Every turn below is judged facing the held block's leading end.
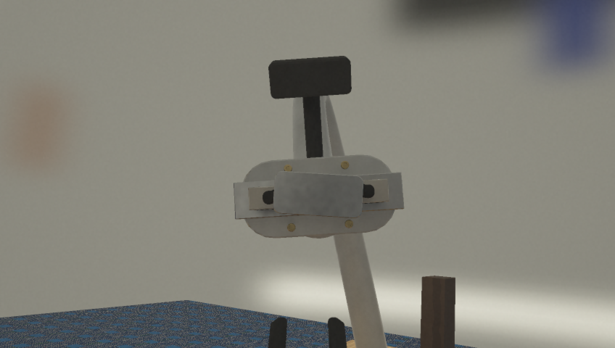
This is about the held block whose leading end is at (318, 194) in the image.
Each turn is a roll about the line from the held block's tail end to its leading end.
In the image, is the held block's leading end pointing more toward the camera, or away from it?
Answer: Toward

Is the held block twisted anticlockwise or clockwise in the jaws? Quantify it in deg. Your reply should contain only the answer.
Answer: Clockwise, 7°

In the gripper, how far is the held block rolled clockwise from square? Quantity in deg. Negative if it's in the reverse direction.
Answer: 7
